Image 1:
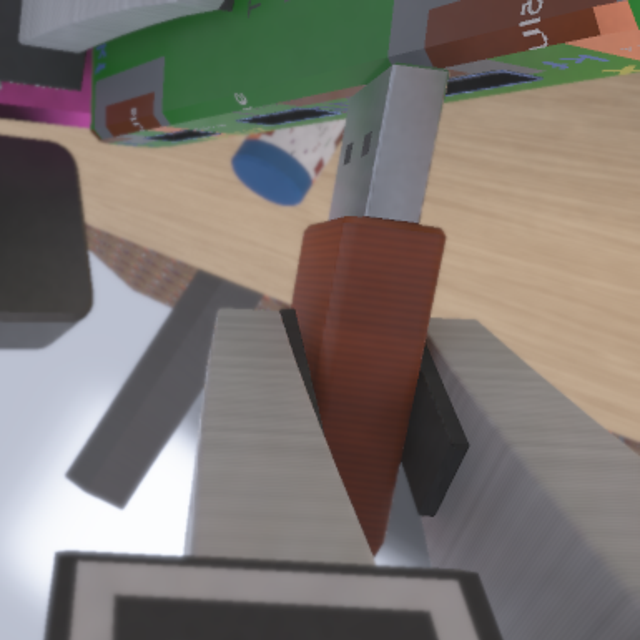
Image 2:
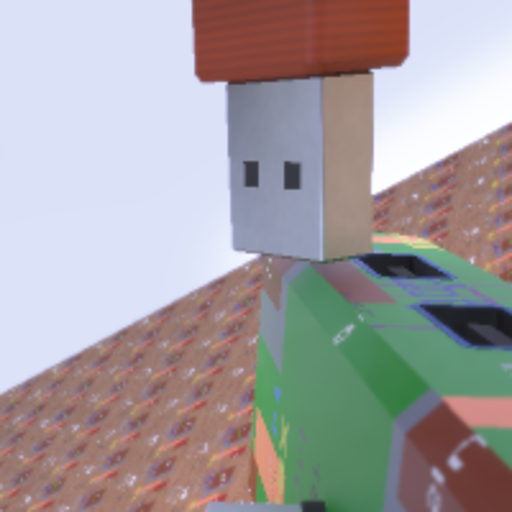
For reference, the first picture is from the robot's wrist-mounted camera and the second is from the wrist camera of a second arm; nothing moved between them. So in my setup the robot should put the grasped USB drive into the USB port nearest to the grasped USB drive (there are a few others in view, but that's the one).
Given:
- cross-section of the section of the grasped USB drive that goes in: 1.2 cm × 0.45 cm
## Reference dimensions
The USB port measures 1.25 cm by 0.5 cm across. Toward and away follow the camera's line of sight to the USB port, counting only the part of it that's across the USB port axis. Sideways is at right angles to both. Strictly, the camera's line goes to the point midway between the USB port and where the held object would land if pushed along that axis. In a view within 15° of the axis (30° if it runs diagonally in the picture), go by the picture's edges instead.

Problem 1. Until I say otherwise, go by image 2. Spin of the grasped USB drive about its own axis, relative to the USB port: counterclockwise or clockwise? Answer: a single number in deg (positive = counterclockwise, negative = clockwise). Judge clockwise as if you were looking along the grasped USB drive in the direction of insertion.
27

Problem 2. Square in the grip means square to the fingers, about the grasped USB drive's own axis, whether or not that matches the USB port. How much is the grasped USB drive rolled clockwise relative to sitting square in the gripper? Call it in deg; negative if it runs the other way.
0

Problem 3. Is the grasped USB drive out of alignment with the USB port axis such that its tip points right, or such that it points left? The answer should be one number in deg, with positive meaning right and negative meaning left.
6

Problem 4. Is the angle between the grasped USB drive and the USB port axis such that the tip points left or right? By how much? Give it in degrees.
Right, 6°

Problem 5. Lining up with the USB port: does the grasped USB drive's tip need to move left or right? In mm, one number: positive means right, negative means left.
7.3

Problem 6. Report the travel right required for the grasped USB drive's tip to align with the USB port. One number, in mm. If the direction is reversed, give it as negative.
7.3
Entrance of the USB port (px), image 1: [456, 86]
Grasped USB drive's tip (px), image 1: [395, 83]
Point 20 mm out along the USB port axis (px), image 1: [426, 310]
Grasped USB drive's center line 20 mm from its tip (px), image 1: [352, 317]
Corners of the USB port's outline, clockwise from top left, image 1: [383, 93], [499, 70], [540, 78], [421, 98]
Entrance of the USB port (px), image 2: [398, 265]
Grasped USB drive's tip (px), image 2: [298, 253]
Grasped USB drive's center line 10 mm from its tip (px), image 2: [296, 106]
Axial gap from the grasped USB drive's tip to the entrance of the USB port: 0.7 mm
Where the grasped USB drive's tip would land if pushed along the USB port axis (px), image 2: [298, 262]
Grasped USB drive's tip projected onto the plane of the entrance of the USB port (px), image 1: [396, 75]

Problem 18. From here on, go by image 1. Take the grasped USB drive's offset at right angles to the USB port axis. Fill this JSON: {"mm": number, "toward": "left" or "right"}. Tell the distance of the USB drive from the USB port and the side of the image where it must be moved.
{"mm": 4.9, "toward": "right"}

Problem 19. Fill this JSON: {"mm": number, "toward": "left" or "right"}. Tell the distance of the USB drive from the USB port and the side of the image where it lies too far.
{"mm": 4.9, "toward": "left"}
